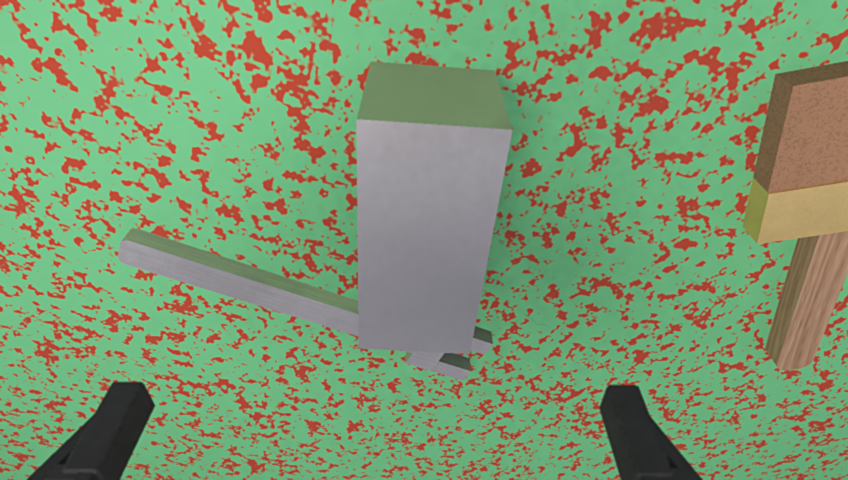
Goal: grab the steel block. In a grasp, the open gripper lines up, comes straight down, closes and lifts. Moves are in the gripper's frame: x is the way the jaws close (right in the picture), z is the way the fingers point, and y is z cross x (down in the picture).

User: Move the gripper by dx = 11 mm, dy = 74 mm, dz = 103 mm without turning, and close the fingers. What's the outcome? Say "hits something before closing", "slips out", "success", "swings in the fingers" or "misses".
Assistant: slips out
